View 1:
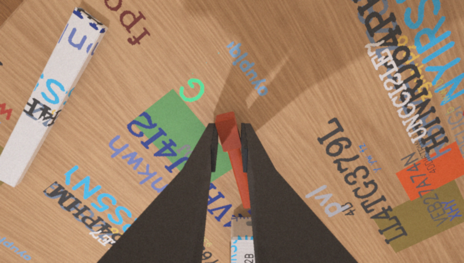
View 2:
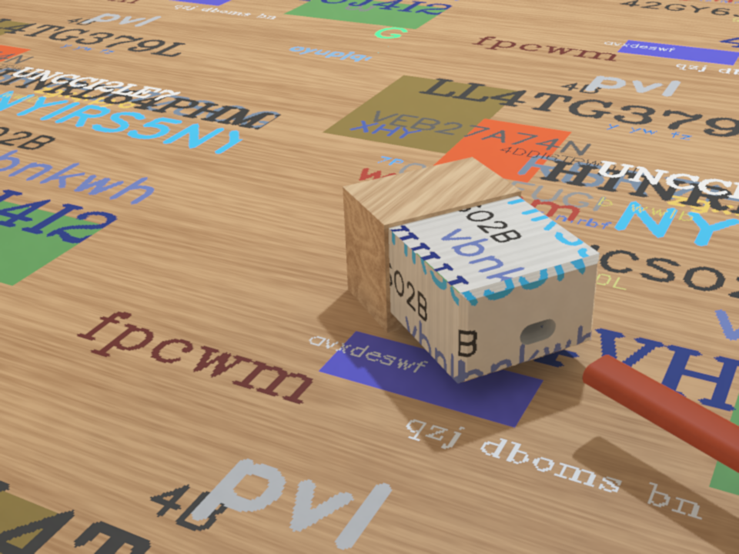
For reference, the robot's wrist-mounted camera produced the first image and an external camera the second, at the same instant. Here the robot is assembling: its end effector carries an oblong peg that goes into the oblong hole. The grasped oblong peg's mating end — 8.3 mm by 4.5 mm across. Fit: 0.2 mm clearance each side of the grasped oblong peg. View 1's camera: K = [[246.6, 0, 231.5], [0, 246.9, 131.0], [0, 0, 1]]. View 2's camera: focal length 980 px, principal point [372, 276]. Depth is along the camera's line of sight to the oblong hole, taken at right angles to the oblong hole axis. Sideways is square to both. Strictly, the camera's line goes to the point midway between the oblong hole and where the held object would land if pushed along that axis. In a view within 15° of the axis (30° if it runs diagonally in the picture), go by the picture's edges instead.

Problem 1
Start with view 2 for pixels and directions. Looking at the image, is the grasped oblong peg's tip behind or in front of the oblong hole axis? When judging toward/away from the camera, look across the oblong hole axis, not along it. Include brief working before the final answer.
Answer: View 2: tip at [595, 368], oblong hole at [538, 331]
View 1: tip at [249, 206], oblong hole at [251, 223]
Let g be the gap along the axis, d the offset away from view 2's camera, and s the offset downward in view 2
s ≈ -2.0 mm
In view 2 it looks 12.7 mm out along the axis: 0.74 g + 0.68 d = 12.7
In view 1 it looks -2.5 mm across the axis (right is positive): -0.75 d + 0.66 s = -2.5
Solving: g = 15.7 mm, d = 1.6 mm
So: Behind

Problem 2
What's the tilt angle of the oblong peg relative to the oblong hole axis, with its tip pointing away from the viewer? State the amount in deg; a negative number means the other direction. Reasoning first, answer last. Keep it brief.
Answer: If it were straight, the oblong peg would be seen about 51° from end-on
It's seen about 62° from end-on
Its back end leans 62 - 51 = 11° away from the viewer, so its tip points toward the viewer
So: -11

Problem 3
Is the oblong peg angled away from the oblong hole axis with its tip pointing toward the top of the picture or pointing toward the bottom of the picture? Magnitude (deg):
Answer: Down, 10°
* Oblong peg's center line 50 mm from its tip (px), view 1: [231, 142]
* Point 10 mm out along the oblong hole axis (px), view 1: [252, 212]
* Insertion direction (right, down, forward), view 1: [-0.01, 0.92, 0.39]
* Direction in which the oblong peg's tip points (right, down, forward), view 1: [0.24, 0.90, 0.37]
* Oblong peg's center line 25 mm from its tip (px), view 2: [708, 432]
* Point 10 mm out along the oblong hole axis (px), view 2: [566, 357]
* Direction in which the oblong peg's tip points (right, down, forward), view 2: [-0.64, -0.39, 0.66]
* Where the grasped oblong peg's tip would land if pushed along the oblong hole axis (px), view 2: [548, 328]
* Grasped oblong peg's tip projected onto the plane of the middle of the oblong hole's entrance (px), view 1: [248, 223]
